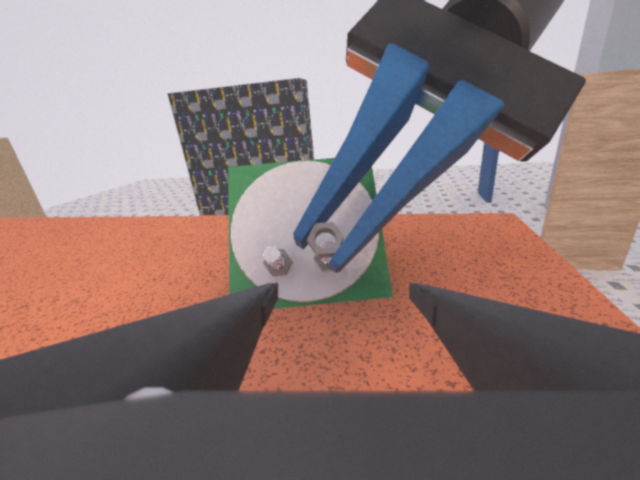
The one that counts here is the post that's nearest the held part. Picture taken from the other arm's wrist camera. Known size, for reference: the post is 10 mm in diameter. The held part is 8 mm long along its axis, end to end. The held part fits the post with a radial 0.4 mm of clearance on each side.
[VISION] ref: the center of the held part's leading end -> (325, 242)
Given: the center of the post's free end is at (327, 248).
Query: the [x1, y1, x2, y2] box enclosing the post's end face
[319, 240, 336, 256]

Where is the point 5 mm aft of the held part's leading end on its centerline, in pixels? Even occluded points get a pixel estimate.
(325, 239)

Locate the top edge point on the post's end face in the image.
(327, 240)

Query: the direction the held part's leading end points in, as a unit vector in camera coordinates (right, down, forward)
[0.01, 0.28, 0.96]

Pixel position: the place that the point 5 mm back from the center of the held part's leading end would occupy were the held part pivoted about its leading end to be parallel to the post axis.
(325, 239)

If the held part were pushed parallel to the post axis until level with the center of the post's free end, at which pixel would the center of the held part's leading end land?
(325, 250)

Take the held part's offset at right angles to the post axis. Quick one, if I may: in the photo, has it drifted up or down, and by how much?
Down, 1.1 mm

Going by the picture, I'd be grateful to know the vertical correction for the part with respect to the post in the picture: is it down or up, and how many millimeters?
Up, 1.1 mm

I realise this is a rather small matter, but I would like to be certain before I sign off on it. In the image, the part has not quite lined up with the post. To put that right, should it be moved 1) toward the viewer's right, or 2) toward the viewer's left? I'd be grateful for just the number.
1

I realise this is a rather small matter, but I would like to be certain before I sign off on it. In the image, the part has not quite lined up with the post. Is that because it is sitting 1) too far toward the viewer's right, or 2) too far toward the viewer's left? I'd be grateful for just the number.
2

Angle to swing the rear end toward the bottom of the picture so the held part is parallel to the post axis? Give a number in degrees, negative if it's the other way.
0
